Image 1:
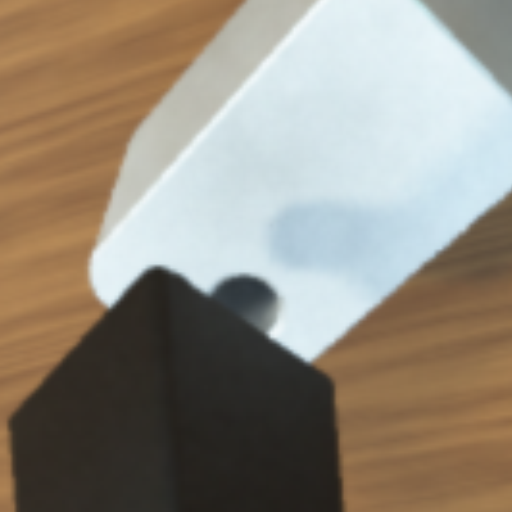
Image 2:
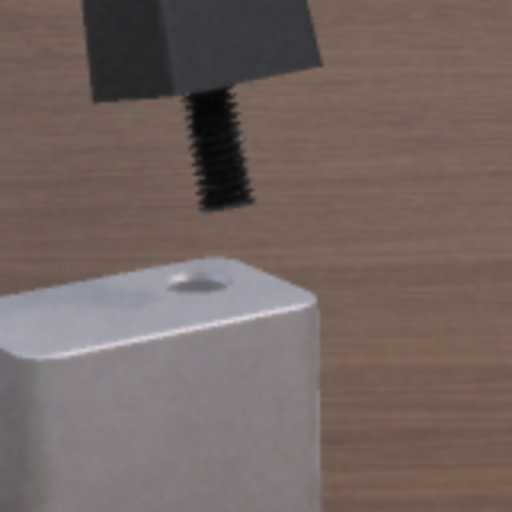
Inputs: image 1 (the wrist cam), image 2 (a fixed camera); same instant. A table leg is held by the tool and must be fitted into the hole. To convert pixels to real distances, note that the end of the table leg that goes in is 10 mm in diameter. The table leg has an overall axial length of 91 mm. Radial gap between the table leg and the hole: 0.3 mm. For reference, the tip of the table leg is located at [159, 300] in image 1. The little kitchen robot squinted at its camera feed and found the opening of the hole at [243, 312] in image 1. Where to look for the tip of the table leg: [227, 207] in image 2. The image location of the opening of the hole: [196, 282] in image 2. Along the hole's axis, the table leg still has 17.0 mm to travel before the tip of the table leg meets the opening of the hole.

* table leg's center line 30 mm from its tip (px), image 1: [172, 459]
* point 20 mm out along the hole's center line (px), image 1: [228, 392]
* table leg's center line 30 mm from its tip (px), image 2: [196, 28]
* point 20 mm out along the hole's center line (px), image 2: [193, 170]
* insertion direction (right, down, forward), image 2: [0.04, 0.96, 0.28]
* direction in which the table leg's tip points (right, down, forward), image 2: [0.17, 0.98, 0.11]
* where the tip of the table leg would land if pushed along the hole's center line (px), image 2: [230, 305]
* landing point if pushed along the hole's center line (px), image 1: [176, 235]
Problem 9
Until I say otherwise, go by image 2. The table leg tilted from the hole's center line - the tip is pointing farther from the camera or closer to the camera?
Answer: closer
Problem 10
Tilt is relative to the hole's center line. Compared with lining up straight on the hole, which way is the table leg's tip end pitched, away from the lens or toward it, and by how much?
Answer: Toward the lens, 10°
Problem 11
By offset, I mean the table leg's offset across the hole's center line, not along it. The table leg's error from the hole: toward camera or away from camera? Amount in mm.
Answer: Toward camera, 14.1 mm.
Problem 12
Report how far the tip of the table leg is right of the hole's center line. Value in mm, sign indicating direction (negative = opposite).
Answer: 5.5
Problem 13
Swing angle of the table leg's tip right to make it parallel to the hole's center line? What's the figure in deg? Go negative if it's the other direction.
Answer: -8
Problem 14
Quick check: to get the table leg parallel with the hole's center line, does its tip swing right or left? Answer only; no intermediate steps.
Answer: left
